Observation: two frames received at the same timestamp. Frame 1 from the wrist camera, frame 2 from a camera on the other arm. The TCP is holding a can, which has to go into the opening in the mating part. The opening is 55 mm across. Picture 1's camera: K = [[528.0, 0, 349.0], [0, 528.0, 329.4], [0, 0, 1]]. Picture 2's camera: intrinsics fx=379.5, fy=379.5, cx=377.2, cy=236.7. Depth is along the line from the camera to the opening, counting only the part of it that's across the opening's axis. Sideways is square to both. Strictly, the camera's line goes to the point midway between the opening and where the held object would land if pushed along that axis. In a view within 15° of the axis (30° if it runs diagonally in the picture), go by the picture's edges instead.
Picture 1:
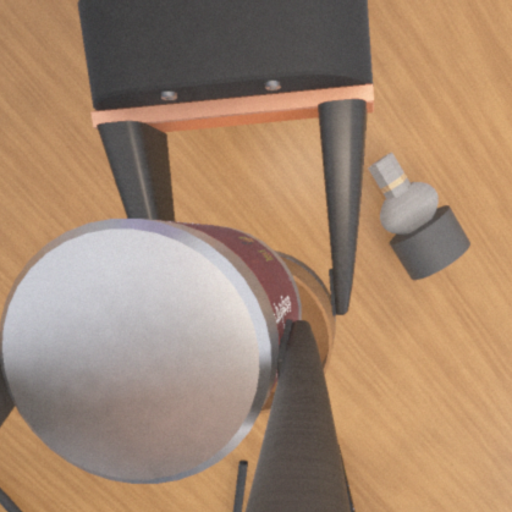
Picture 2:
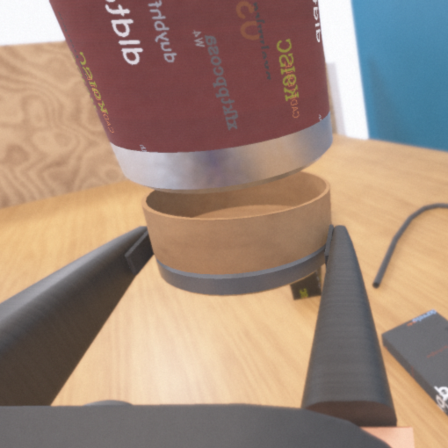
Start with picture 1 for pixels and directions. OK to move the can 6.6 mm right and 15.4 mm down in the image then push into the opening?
No. Swing the can's rear end 9 deg down in the image, pivoting on its leading end. Then make that move, and slide it straight in.
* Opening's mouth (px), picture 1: (251, 341)
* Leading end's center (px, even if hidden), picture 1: (218, 311)
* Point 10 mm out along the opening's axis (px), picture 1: (245, 351)
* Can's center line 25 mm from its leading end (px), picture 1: (195, 324)
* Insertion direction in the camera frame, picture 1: [0.04, -0.33, 0.94]
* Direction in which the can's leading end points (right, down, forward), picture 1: [0.00, -0.17, 0.99]
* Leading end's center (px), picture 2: (235, 153)
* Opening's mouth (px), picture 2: (241, 188)
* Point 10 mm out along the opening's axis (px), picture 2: (237, 157)
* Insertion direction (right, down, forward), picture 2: [0.00, 0.92, 0.40]
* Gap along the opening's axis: 14.6 mm
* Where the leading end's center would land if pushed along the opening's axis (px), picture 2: (243, 204)
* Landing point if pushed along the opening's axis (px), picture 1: (229, 298)
